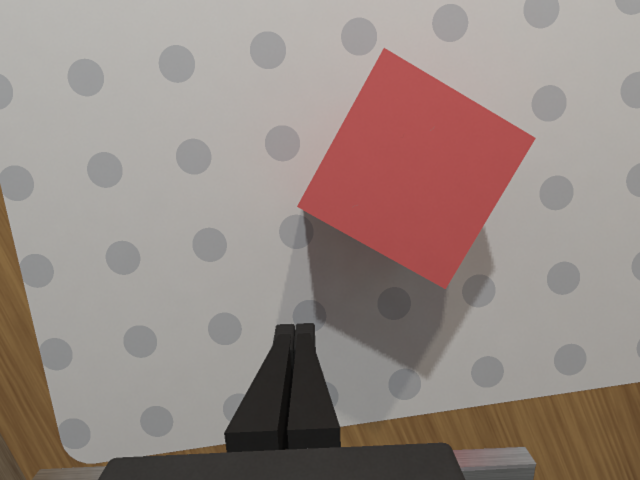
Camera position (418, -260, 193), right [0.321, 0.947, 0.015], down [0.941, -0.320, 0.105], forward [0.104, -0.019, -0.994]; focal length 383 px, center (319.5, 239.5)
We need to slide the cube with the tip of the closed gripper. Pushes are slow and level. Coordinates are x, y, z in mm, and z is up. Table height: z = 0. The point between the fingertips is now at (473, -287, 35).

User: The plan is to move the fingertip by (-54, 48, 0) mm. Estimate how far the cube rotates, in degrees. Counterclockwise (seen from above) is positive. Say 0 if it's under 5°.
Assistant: -19

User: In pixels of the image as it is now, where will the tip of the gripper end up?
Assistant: (363, 183)

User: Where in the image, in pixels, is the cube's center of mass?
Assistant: (396, 177)
